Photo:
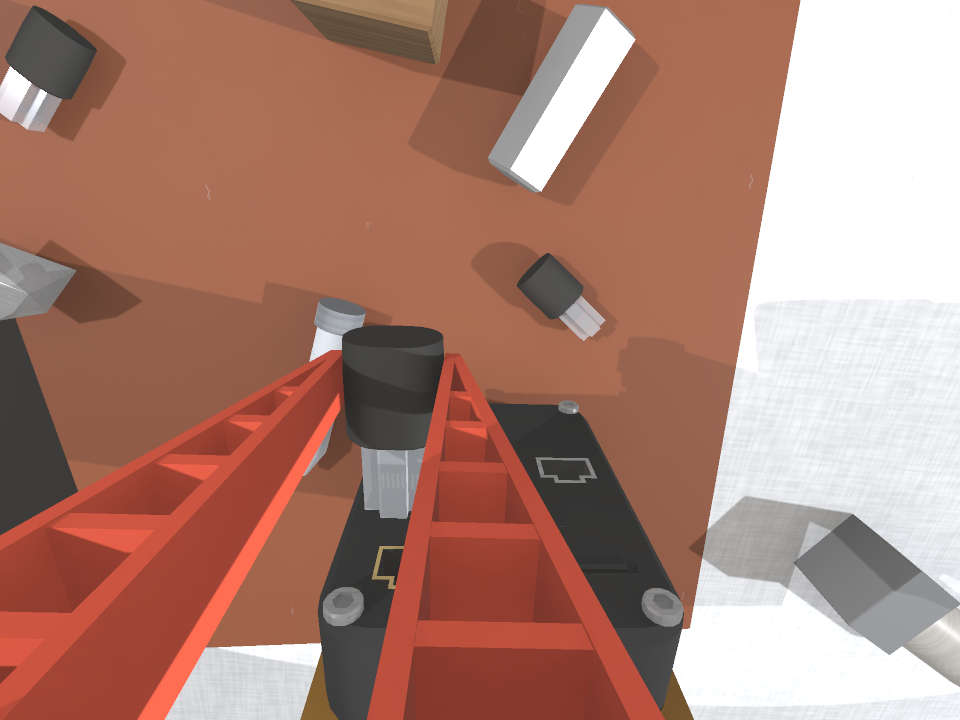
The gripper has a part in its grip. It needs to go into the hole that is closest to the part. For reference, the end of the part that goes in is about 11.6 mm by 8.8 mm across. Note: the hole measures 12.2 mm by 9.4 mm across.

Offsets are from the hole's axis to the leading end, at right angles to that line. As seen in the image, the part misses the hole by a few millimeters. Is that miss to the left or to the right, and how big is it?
To the left, 2 mm
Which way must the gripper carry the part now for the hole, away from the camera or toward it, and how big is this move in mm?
Toward the camera, 5 mm.
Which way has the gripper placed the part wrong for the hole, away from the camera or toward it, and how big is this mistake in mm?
Away from the camera, 5 mm.
